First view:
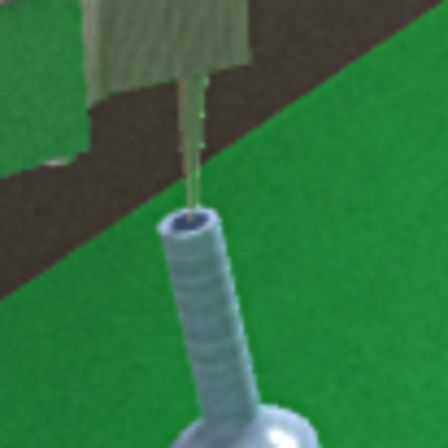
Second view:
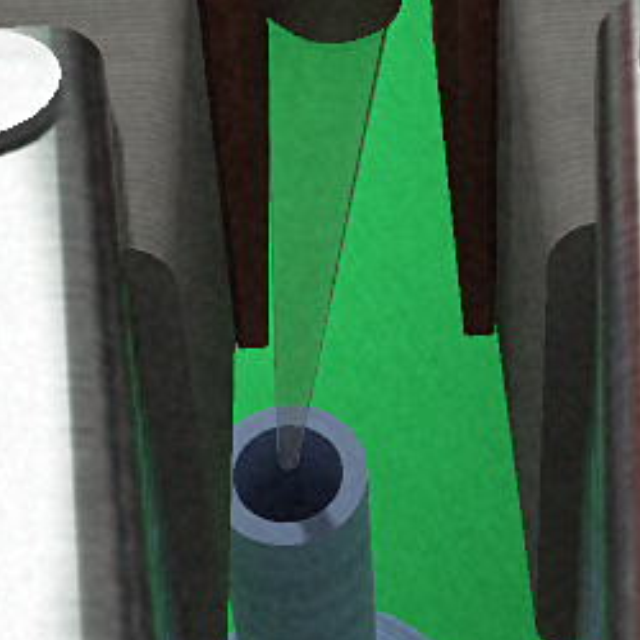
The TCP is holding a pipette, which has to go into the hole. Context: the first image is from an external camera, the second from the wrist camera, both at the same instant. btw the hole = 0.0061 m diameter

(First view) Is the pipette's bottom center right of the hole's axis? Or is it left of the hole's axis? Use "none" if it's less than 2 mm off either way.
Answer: none

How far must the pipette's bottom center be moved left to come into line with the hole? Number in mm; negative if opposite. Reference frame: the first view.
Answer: 1

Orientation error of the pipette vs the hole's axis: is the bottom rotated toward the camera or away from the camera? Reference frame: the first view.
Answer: away

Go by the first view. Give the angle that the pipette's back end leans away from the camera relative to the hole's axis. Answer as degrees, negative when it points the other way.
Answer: -4

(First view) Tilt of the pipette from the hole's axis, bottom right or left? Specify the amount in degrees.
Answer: left, 10°

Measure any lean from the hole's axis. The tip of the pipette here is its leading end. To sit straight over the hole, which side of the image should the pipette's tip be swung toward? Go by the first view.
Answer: Right

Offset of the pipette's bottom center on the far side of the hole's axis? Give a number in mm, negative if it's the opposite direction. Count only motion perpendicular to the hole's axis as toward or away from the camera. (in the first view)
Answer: 0
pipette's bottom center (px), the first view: (192, 219)
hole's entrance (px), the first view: (188, 222)
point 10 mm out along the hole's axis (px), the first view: (174, 160)
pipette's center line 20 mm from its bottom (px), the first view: (190, 95)
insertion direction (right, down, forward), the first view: [0.20, 0.90, 0.39]
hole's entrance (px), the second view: (288, 473)
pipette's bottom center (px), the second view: (287, 461)
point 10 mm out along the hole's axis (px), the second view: (276, 375)
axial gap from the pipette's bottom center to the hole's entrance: 0 mm
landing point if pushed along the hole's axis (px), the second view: (288, 463)
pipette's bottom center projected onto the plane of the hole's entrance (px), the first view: (192, 220)
